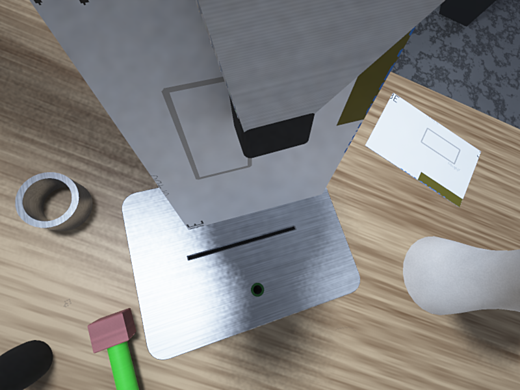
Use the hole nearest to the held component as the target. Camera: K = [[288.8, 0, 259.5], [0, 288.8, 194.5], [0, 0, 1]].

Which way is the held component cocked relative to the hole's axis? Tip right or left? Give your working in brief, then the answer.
Tip at (257, 210)
30 mm back along its center line: (259, 174)
If it were straight, that would be at (272, 185)
The difference has a component of 12.7 px left
At about 3.37 px/mm, that's 12.7 / 3.37 = 3.8 mm
Its back end leans asin(3.8 / 30) = 7° that way, so its tip points right
So: right
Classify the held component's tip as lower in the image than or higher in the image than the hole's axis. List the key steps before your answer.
Tip at (257, 210), hole at (243, 242)
Gap along the axis ≈ 33.7 mm
Pushed straight in, it lands at (247, 227)
Its miss has a component of 14.9 px up in the image
Scale that way ≈ 2.01 px/mm
Offset = 14.9 / 2.01 = 7.4 mm
So: higher
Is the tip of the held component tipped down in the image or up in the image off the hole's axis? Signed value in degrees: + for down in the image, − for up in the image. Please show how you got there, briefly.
Tip at (257, 210)
30 mm back along its center line: (259, 174)
If it were straight, that would be at (272, 185)
The difference has a component of 9.9 px up in the image
At about 3.2 px/mm, that's 9.9 / 3.2 = 3.1 mm
Its back end leans asin(3.1 / 30) = 6° that way, so its tip points down in the image
So: 6
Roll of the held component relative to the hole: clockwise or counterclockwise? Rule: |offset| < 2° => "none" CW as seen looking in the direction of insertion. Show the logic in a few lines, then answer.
Across its tip, its midline runs from (191, 228) to (318, 194)
Matched to the hole, that would run from (192, 229) to (317, 193)
So it's rolled about 1° clockwise
So: none
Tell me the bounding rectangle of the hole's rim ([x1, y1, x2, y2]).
[189, 226, 294, 259]
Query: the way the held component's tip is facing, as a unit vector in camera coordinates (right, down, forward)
[-0.03, 0.40, 0.92]
